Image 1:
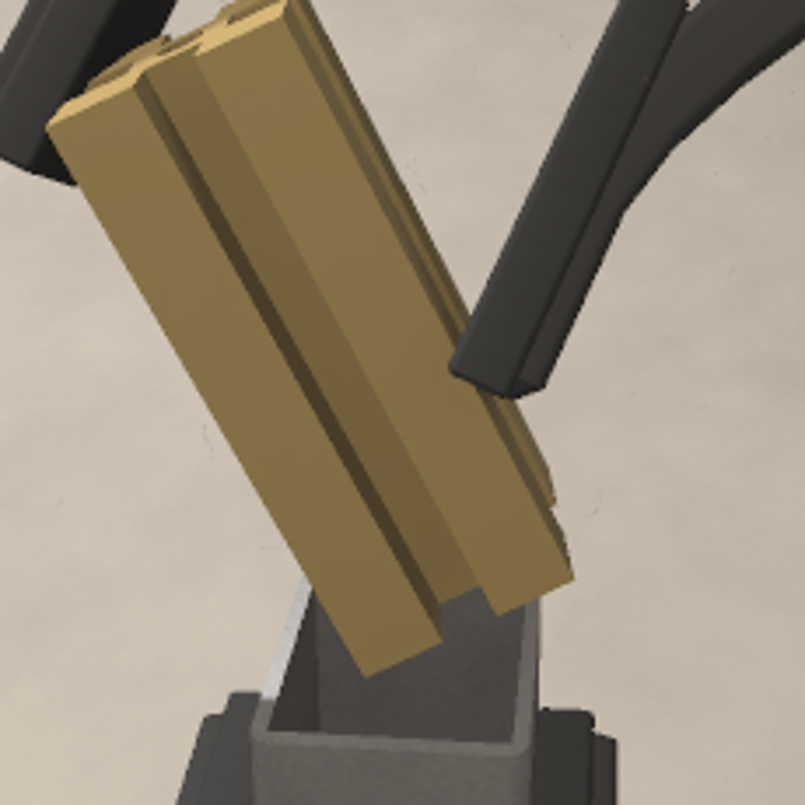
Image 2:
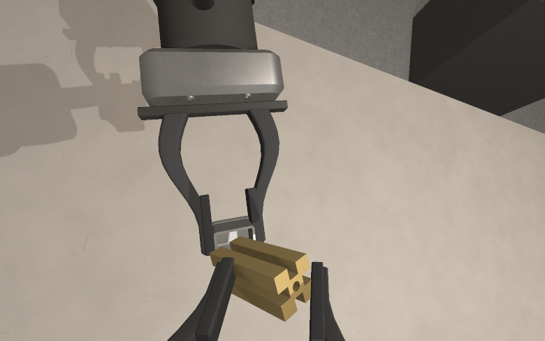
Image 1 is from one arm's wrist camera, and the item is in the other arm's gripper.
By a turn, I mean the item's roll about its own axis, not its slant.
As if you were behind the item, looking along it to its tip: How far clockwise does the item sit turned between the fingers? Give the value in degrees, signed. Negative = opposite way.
-22
